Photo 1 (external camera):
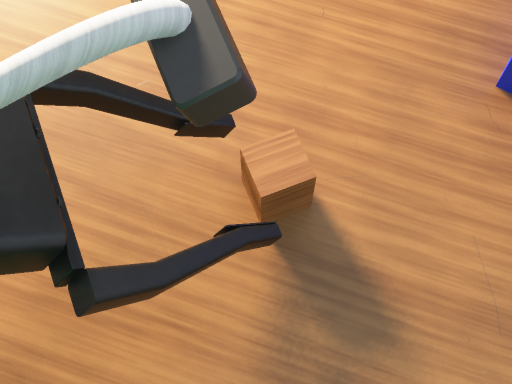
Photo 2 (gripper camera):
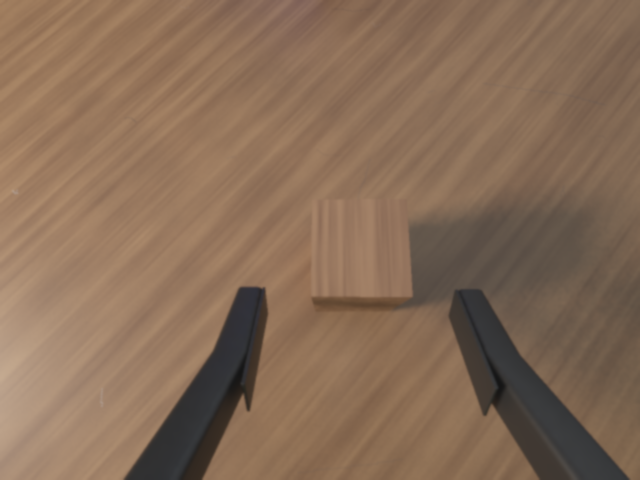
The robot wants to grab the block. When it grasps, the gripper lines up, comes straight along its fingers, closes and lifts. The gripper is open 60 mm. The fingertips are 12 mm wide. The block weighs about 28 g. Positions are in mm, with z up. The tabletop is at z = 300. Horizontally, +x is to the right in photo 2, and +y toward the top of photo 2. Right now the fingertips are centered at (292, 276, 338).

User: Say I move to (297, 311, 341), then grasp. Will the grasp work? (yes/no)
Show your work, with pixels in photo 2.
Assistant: Open fingertips: (285, 198) and (460, 199)
Their height above the table: 41 mm
Way in: clear.
The fingers overlap it by 16 mm from their tips.
Width at the pads: 31 mm
Once gripped, the pads press on it head-on.
Weight: about 28 g
Center of mass: (355, 262)
The pads can hold that.
Answer: yes
